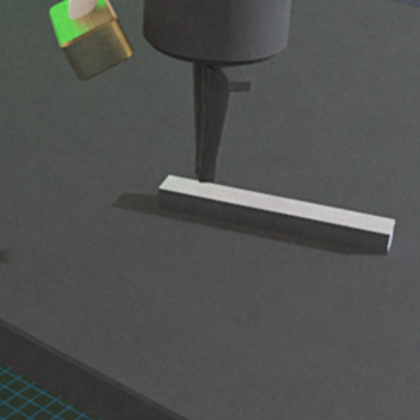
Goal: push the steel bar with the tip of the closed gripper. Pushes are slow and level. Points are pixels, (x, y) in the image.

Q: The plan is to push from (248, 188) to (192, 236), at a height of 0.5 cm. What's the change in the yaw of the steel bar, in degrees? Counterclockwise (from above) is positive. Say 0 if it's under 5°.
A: 40
